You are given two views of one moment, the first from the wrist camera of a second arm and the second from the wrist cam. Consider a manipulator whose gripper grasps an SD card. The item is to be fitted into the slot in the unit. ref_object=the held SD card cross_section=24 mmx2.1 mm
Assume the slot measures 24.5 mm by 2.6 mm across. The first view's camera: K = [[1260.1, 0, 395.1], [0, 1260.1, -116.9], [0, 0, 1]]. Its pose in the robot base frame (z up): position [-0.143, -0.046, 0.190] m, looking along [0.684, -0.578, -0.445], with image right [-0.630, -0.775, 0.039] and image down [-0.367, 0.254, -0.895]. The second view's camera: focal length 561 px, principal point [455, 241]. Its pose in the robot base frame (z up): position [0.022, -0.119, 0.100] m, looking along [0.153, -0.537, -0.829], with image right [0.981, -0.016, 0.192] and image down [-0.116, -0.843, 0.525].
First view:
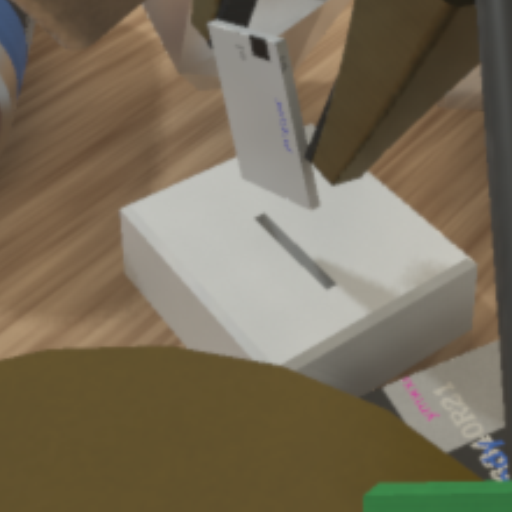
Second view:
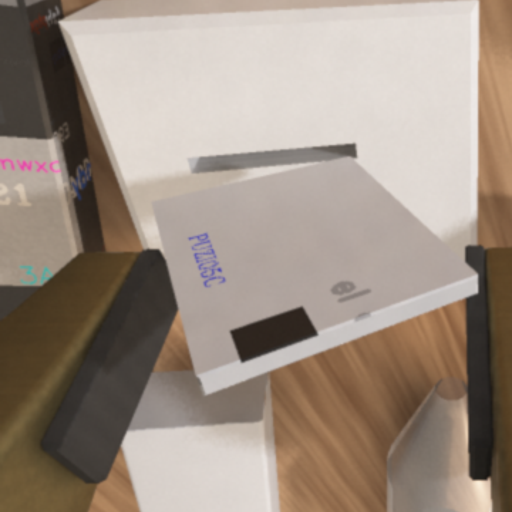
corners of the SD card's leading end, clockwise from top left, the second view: [150, 201], [349, 155], [351, 170], [156, 217]
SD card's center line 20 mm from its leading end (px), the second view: [309, 261]
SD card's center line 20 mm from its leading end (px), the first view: [258, 92]

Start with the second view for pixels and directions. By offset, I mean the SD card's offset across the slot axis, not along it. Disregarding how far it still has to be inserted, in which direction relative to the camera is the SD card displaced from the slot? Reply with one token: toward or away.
toward
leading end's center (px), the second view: [259, 184]
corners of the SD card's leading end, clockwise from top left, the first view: [242, 179], [251, 175], [320, 207], [311, 211]
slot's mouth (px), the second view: [274, 158]

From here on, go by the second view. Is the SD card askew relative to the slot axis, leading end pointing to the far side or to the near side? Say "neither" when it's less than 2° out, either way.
far side

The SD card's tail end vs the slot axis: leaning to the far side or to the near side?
near side
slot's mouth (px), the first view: [294, 250]
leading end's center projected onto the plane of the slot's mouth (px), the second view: [269, 136]
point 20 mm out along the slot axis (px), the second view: [262, 224]
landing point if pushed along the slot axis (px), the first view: [280, 258]
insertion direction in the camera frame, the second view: [-0.19, -0.52, 0.83]
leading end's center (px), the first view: [279, 192]

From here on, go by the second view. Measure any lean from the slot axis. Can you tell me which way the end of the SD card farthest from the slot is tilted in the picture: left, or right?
Right
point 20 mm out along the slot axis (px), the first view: [294, 167]

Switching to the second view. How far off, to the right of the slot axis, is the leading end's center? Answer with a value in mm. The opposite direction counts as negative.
-1.3

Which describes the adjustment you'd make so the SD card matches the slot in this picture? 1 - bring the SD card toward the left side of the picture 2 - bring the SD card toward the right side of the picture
2

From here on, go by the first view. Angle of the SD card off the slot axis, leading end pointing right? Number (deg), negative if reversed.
+11

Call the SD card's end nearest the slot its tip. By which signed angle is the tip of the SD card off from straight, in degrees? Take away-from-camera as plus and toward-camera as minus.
-16°

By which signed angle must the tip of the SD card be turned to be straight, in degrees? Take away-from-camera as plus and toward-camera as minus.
+16°
